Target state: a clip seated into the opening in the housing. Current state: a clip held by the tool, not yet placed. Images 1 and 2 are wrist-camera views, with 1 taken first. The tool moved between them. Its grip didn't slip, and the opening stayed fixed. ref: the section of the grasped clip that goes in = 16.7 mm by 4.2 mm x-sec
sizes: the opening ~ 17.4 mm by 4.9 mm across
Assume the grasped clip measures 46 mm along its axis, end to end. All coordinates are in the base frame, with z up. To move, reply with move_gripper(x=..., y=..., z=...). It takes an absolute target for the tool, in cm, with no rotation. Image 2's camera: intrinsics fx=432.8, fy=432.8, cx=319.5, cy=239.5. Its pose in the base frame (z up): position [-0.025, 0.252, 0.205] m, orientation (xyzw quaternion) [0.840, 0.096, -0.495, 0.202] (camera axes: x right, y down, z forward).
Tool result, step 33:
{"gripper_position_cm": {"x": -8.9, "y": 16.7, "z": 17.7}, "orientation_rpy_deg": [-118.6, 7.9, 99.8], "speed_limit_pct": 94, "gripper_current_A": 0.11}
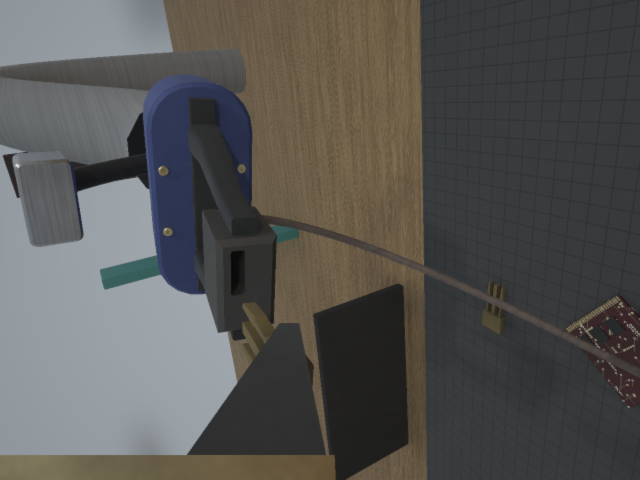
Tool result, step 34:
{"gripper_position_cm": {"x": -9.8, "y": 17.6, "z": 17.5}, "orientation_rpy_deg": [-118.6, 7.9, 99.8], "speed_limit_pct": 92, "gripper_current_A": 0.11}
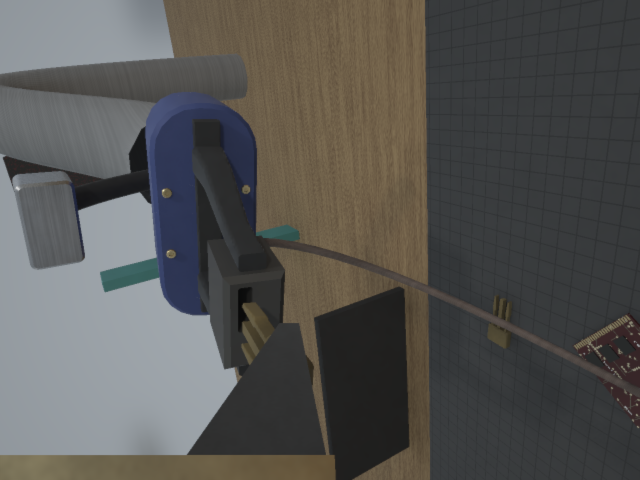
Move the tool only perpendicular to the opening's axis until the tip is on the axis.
move_gripper(x=-9.8, y=17.5, z=17.4)
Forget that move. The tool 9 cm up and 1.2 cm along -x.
move_gripper(x=-11.0, y=17.6, z=26.5)
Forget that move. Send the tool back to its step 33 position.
move_gripper(x=-8.9, y=16.7, z=17.7)
